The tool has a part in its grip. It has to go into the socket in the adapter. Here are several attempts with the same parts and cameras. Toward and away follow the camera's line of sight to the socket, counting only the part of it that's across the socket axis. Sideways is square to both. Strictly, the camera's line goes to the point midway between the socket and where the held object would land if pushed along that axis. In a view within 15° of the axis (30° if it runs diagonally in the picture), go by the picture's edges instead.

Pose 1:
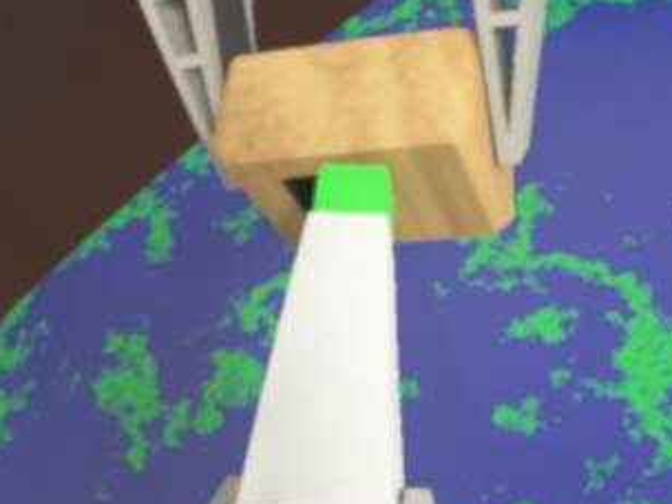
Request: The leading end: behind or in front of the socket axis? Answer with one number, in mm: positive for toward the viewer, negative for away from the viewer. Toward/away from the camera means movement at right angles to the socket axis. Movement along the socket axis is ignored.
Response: 6.4
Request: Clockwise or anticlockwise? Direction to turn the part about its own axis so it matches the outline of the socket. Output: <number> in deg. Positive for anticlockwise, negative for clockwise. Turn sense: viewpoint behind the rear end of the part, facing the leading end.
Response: 13.8
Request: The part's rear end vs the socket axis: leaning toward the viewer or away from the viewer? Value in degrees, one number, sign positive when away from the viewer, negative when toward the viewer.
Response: -0.1
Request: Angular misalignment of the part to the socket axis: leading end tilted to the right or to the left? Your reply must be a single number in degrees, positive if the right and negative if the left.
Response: -0.1

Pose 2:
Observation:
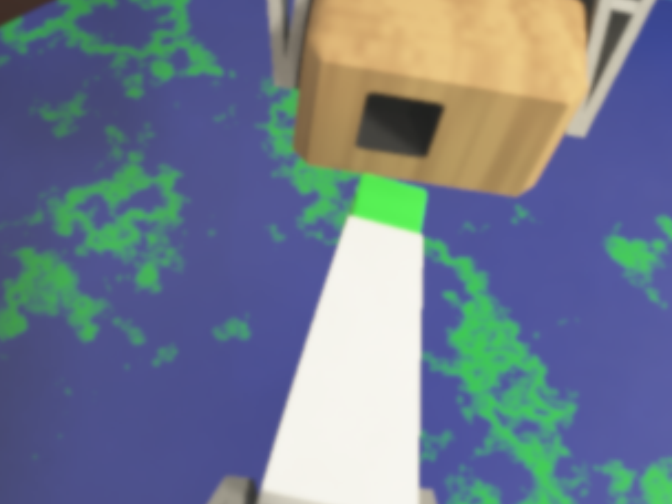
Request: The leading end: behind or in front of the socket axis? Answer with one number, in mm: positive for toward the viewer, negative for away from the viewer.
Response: -6.0
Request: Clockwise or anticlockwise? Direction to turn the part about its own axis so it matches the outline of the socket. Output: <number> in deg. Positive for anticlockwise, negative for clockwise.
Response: 3.5
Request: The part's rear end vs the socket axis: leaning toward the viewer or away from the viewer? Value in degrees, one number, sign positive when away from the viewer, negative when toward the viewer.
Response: -4.0
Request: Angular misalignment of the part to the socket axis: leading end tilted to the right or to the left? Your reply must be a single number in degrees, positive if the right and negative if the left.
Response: 5.2

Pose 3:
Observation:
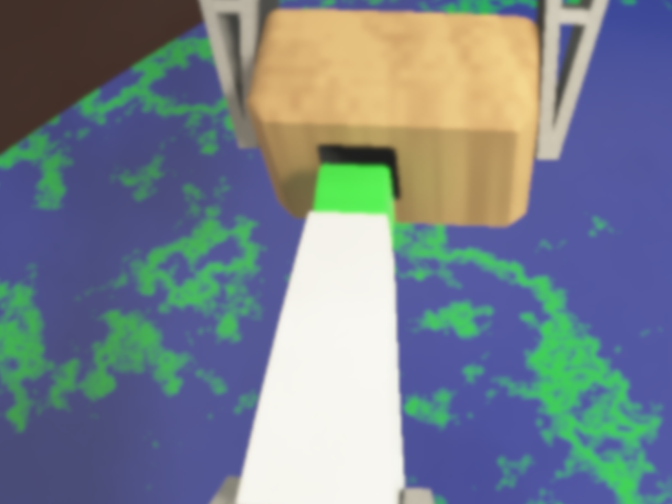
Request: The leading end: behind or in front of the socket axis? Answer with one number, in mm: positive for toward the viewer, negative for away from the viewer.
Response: 0.0
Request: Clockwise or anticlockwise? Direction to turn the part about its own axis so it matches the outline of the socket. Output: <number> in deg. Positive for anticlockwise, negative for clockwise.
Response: 0.0
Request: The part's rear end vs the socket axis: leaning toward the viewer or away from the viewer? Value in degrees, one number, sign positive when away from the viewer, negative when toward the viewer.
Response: 0.0
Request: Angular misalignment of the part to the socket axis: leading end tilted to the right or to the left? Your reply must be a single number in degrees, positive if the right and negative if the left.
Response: 0.0

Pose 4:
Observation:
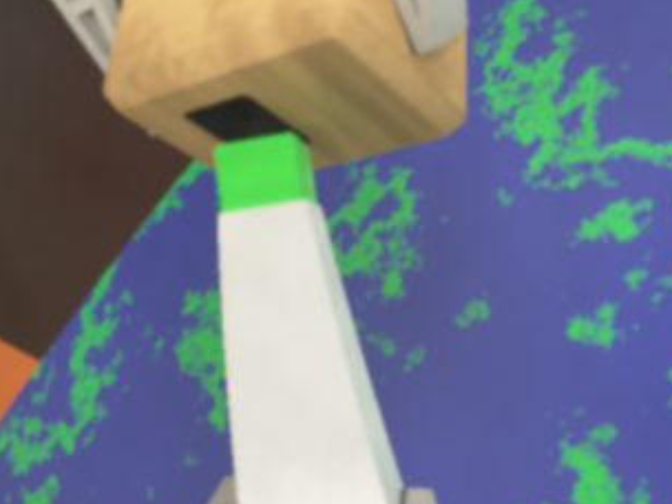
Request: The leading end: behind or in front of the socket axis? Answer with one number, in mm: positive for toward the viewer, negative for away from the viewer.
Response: 5.9
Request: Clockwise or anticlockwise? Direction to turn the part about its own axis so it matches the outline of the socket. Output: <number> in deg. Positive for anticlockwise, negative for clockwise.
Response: 27.0
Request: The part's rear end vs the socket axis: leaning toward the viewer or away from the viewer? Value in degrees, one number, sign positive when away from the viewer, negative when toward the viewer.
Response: 17.5
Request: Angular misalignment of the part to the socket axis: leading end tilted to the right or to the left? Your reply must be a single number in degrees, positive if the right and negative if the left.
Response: -13.7

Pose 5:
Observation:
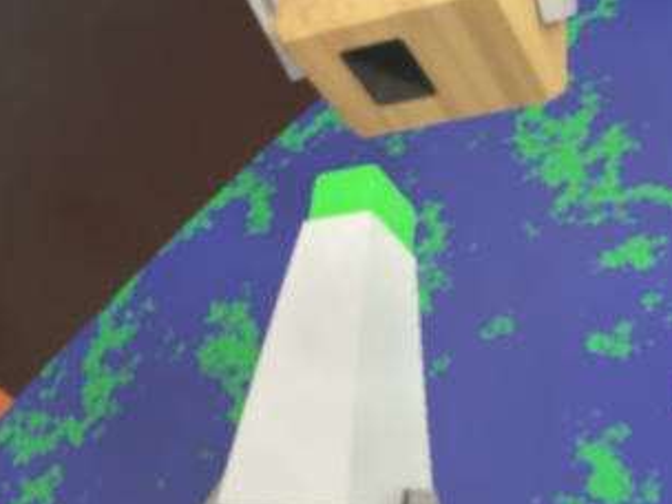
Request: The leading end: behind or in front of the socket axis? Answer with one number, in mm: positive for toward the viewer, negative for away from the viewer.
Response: 0.0
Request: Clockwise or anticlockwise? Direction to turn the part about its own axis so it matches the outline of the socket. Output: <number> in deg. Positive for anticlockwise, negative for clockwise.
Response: 0.0
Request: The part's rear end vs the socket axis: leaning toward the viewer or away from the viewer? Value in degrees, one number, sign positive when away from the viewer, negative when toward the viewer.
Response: 0.1
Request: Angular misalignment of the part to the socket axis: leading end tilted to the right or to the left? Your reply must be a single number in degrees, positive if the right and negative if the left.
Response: 0.2

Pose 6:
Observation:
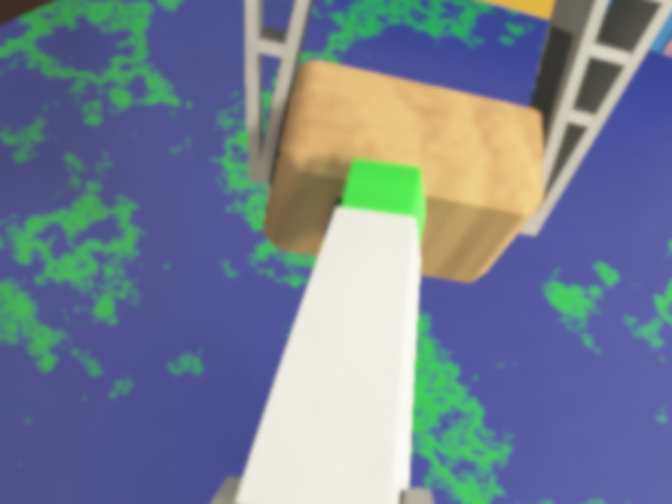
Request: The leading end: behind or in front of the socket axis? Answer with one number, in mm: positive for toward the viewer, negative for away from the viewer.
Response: 14.1
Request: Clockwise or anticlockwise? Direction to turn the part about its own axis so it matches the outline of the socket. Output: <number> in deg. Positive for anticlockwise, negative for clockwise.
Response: -17.4
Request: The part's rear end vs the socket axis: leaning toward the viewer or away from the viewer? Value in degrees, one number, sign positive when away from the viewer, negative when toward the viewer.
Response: 3.6
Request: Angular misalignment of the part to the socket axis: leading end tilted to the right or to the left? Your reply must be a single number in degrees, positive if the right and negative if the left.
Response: 5.5

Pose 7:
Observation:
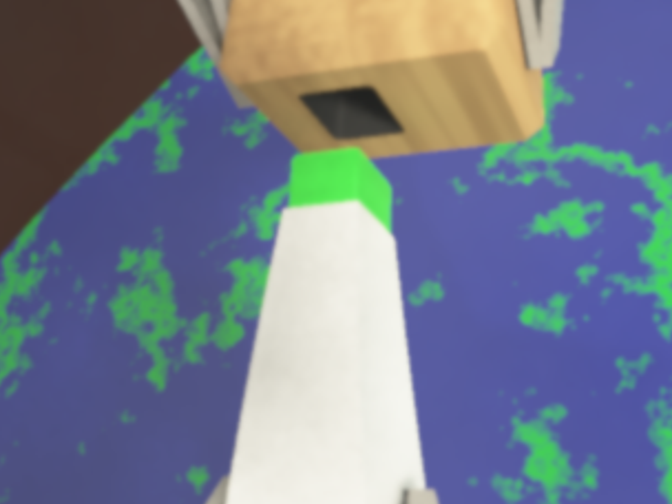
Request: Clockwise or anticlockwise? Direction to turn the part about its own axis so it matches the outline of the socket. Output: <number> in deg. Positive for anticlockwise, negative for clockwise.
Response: 0.0
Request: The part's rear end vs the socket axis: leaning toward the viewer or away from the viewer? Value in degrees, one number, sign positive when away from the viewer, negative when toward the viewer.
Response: -0.2
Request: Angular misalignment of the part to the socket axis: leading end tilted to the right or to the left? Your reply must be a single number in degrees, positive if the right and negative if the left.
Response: -0.3

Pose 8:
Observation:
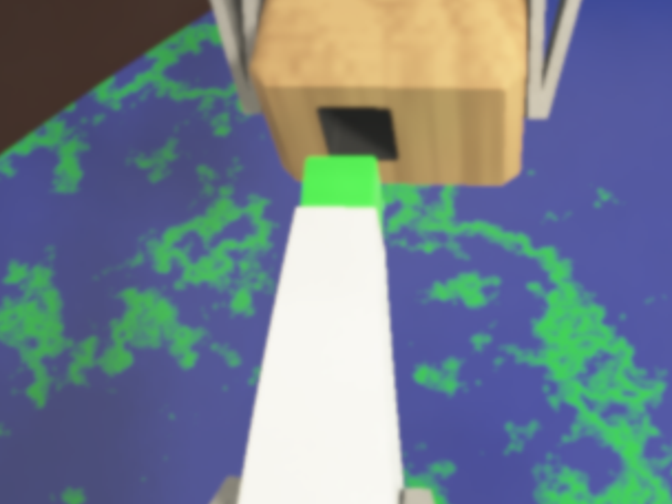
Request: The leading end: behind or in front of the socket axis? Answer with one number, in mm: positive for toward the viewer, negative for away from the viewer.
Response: 5.1
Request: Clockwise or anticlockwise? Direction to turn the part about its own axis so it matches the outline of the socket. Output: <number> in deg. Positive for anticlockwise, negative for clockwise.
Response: 1.6
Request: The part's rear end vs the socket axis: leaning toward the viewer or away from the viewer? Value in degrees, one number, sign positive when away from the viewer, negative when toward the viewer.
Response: 3.2
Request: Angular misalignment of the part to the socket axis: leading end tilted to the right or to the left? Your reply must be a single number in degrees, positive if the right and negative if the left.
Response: -2.0
